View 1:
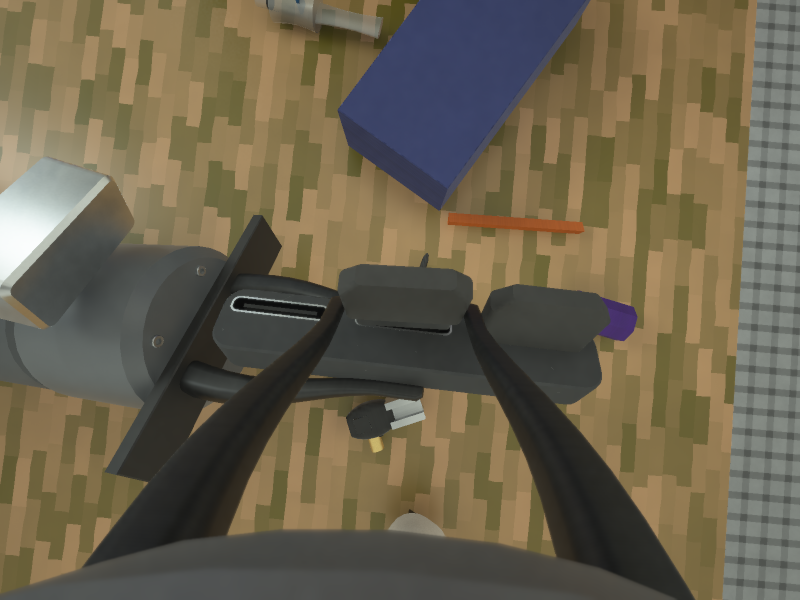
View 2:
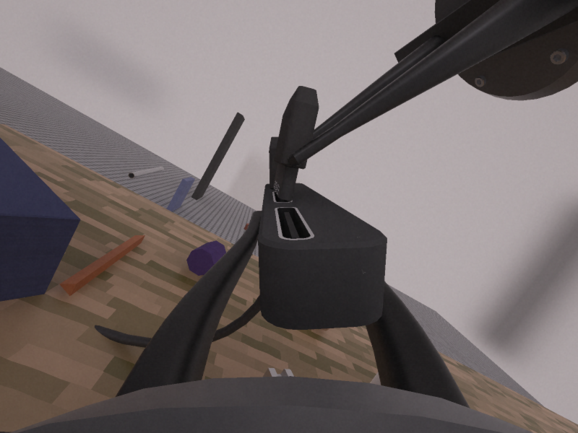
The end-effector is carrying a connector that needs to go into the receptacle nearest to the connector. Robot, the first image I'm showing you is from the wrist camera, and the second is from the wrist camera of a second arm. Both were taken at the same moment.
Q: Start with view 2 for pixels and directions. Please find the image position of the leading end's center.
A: (281, 193)

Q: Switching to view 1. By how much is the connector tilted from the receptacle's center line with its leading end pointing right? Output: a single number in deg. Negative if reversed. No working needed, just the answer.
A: 1

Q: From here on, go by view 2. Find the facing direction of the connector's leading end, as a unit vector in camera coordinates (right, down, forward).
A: [-0.21, 0.96, 0.21]

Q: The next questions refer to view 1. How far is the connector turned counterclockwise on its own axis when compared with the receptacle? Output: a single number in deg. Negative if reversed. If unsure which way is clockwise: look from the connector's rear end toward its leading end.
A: 3

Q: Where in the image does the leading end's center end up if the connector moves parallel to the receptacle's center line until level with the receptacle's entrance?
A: (403, 322)

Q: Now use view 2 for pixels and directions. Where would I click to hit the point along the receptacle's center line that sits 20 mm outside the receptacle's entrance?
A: (280, 146)

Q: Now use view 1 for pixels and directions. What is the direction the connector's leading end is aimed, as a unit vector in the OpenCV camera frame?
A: [-0.01, 0.36, 0.93]

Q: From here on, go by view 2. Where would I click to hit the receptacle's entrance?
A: (281, 196)

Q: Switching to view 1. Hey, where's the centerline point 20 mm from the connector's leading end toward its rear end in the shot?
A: (404, 301)

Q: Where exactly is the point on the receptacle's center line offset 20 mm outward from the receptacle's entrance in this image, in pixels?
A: (407, 291)

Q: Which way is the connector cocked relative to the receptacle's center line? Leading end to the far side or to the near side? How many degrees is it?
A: 13 degrees to the far side

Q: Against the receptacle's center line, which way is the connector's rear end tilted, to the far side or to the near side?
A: Near side

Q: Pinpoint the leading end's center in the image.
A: (403, 320)

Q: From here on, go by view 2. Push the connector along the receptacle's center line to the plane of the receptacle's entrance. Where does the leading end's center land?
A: (281, 196)

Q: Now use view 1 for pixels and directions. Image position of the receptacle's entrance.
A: (403, 322)

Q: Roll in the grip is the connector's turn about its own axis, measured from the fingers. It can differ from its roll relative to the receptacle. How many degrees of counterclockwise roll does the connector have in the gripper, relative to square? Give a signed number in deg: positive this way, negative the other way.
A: 0

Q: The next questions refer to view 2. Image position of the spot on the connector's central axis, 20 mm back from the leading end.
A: (291, 144)
